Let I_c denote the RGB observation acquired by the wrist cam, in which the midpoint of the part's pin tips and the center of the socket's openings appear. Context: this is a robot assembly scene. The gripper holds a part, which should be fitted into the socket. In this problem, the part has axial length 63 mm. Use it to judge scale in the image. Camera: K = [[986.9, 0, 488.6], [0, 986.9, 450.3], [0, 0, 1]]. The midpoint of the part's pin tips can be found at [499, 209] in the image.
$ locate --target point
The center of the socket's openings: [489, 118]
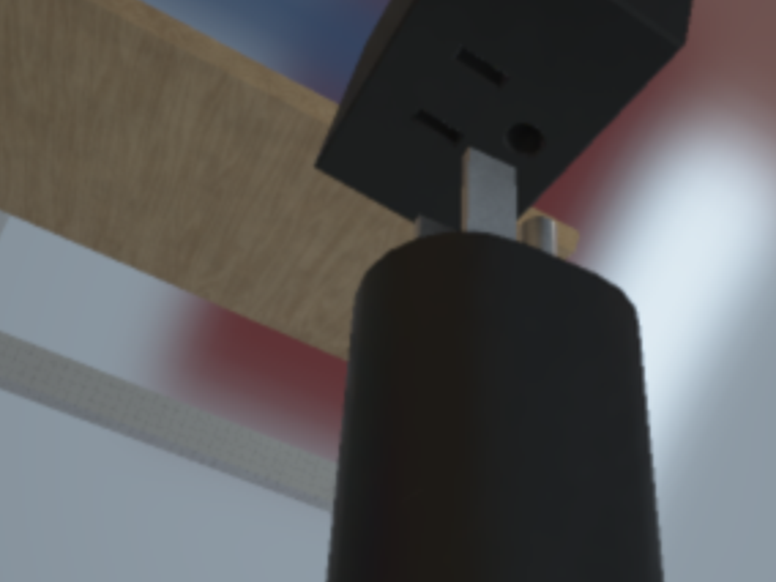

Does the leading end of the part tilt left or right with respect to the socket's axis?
left

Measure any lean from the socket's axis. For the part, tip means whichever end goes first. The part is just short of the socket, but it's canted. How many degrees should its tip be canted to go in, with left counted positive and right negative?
-11°

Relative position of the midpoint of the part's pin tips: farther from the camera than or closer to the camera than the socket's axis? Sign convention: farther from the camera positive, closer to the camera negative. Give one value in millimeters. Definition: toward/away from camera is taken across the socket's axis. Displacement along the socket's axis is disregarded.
-5

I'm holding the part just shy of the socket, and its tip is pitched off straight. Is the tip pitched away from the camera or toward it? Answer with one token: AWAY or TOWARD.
AWAY

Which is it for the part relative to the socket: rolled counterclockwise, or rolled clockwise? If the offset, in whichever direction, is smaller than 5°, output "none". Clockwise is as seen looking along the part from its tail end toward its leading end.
none

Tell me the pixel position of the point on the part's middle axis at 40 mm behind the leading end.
[498, 487]

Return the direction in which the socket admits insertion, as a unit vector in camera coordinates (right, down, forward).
[0.21, -0.84, 0.50]

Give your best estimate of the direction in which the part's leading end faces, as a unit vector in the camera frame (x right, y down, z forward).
[0.01, -0.85, 0.52]

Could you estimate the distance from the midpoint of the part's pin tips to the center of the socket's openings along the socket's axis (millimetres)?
20 mm

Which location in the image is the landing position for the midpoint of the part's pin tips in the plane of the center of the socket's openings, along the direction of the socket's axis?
[529, 102]

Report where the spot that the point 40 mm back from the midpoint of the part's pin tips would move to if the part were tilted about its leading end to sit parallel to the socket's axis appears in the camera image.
[422, 481]

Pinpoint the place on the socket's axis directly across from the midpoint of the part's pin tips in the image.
[457, 224]
